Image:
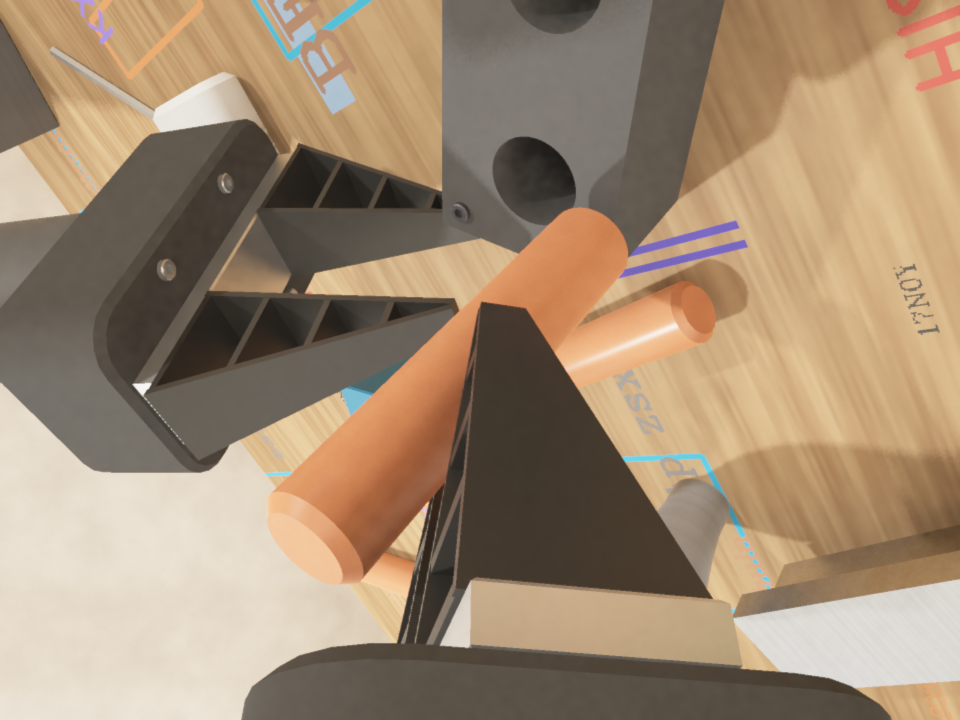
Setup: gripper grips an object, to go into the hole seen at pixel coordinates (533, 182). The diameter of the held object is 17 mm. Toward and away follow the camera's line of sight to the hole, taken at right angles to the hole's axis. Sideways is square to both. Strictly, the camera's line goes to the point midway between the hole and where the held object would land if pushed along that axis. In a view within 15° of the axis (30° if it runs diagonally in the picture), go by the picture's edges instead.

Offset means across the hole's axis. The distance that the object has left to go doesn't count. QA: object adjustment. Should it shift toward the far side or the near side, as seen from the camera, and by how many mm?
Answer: Far side, 6.3 mm

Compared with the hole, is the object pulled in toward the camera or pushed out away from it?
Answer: Pulled in

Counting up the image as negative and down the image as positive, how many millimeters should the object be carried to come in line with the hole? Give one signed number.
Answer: -17.2 mm
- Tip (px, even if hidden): (593, 241)
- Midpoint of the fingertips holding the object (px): (488, 350)
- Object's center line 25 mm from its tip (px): (530, 308)
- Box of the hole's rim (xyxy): [492, 136, 576, 225]
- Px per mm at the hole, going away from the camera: 3.7
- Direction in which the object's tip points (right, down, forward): [0.54, -0.57, 0.62]
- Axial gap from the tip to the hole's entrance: 6.5 mm
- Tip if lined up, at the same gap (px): (517, 196)
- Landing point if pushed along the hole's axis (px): (607, 226)
